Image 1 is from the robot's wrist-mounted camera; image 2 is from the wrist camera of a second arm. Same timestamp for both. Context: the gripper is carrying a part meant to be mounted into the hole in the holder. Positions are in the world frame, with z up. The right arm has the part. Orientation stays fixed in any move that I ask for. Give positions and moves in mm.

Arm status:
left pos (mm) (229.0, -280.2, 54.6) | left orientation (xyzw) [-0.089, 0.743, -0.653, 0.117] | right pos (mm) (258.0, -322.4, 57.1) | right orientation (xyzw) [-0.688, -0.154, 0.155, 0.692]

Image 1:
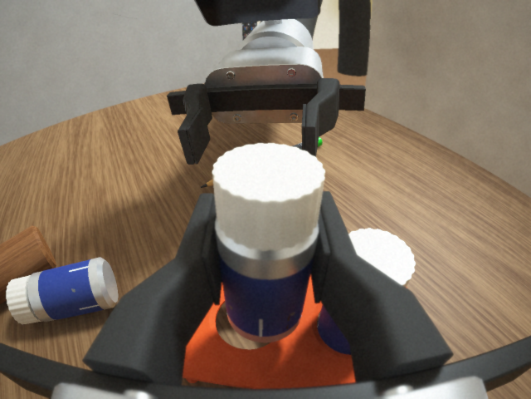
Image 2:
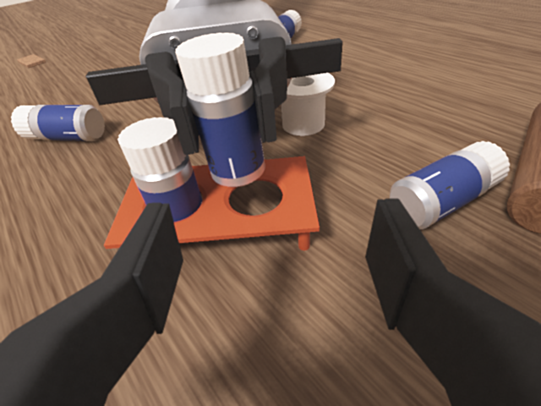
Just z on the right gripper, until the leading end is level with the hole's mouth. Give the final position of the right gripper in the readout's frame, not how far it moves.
(258.0, -322.4, 47.0)

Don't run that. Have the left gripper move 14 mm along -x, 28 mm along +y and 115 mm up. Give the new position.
(215.0, -252.2, 169.6)
